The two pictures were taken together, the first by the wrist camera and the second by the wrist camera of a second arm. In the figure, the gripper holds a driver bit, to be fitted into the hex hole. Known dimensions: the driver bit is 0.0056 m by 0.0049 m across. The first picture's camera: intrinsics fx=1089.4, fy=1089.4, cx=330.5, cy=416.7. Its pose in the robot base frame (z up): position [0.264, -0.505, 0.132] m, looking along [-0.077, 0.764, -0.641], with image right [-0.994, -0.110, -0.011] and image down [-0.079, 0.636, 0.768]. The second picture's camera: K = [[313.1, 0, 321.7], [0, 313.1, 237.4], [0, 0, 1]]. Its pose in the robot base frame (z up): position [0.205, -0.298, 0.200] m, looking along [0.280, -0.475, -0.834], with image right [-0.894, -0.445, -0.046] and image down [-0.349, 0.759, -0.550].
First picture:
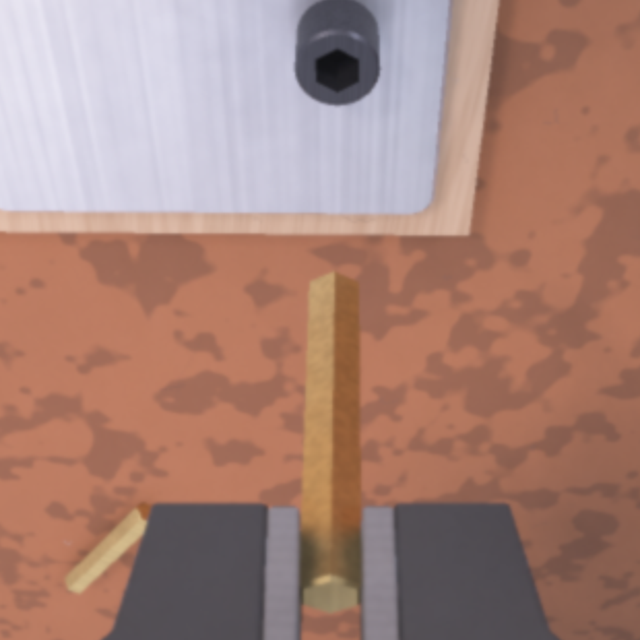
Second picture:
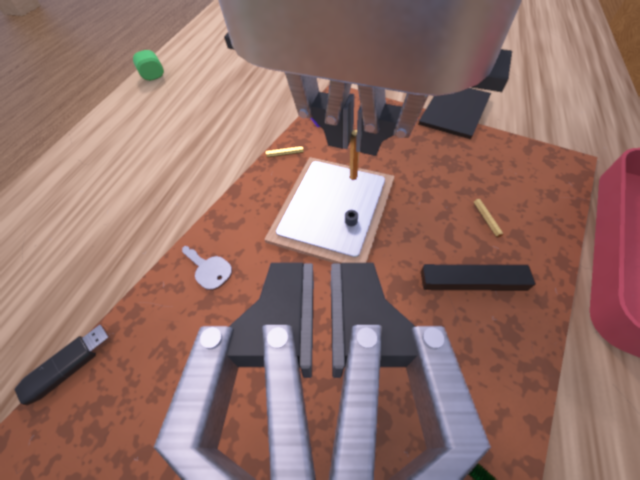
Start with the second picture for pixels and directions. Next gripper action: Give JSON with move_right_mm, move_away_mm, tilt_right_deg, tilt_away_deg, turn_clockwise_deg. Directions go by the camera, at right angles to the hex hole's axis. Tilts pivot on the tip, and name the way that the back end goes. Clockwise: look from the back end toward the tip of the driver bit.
{"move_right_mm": 0.0, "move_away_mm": 0.0, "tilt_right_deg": 0, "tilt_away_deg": 0, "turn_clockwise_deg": 0}
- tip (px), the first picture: (334, 290)
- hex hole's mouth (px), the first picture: (337, 70)
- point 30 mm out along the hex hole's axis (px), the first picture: (335, 234)
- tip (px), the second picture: (353, 177)
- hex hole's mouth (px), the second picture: (351, 214)
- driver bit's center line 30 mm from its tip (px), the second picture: (355, 139)
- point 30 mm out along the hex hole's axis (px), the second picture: (352, 186)
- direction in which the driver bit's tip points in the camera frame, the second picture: [0.05, 0.55, 0.83]
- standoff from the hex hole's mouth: 38.4 mm
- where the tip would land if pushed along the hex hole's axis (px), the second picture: (351, 214)
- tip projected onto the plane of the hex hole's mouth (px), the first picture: (337, 70)
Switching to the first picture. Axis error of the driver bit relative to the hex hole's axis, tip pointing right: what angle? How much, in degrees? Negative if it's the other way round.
0
